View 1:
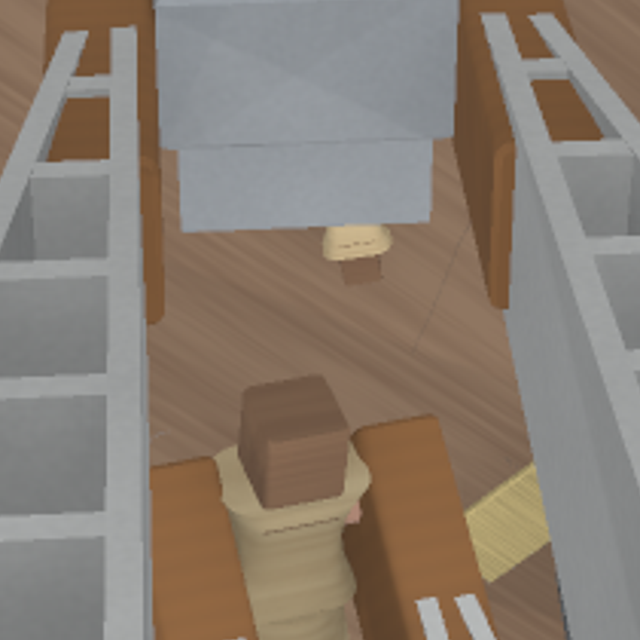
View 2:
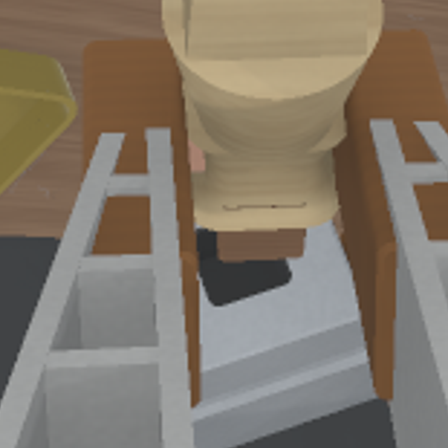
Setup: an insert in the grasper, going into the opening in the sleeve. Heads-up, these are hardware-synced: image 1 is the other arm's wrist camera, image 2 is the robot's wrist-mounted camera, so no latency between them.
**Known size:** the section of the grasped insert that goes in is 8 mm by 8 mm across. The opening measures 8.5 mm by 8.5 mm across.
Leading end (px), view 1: (296, 408)
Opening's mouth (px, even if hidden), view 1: (297, 159)
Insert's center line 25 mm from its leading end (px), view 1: (277, 601)
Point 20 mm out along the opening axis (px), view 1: (298, 340)
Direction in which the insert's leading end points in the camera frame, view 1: [0.08, -0.83, -0.56]
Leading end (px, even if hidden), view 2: (258, 223)
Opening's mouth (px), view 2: (239, 257)
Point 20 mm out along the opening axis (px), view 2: (232, 178)
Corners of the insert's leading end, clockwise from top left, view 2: (216, 189), (296, 186), (302, 258), (220, 261)
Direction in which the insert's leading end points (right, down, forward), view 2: [-0.05, 0.50, 0.87]
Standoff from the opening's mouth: 23 mm
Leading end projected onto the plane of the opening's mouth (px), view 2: (264, 310)
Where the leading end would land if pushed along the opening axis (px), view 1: (296, 202)

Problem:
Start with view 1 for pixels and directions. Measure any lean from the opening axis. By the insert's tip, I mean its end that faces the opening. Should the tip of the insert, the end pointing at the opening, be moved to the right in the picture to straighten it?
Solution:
No

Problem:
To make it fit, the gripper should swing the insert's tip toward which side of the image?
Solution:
Left

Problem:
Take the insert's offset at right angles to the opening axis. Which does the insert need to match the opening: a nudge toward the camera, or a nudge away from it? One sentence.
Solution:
It needs a nudge away from the camera.

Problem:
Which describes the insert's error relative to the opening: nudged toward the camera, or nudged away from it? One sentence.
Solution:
It's nudged toward the camera.

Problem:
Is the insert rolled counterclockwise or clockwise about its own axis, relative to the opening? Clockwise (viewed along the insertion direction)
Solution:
Clockwise

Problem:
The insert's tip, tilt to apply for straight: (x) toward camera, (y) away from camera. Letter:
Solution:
y

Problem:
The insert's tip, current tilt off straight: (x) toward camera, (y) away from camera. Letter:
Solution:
x
